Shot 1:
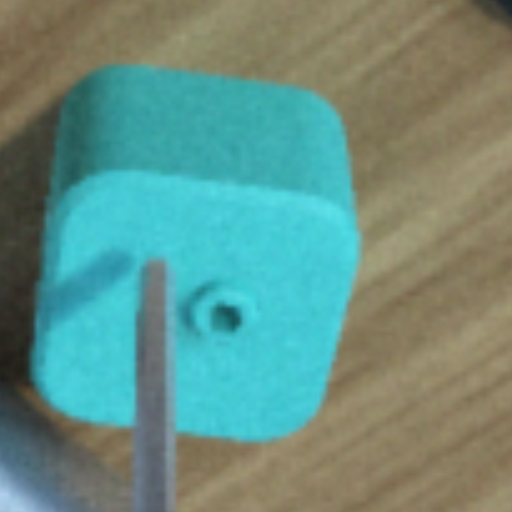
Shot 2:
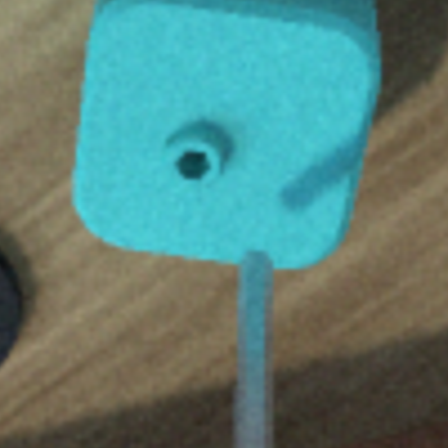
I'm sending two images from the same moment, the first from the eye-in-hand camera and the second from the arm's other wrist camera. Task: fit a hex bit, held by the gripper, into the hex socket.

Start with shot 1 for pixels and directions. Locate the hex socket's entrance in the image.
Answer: (224, 318)
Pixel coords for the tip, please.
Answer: (156, 271)
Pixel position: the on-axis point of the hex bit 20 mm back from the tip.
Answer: (155, 416)
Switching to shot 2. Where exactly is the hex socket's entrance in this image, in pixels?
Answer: (193, 165)
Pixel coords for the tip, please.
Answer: (256, 261)
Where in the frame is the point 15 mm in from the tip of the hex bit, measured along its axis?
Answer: (255, 356)
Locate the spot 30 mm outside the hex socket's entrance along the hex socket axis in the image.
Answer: (179, 350)
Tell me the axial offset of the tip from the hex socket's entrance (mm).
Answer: 4.1
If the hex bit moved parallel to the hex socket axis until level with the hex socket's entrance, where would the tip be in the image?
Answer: (256, 238)
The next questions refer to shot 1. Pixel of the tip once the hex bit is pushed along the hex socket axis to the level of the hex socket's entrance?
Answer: (156, 243)
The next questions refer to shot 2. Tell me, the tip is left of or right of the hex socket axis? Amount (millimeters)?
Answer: 6.3 mm right
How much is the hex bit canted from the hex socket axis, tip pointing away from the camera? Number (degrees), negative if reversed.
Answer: -1
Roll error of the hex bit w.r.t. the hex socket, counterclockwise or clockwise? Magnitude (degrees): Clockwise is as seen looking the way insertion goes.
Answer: Unclear from this view: somewhere between 19° clockwise and 17° counterclockwise. A closer look or another angle would help.
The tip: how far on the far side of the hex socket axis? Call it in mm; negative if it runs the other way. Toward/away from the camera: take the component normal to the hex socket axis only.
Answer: 7.5
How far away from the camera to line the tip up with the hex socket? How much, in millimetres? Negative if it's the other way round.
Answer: -7.5
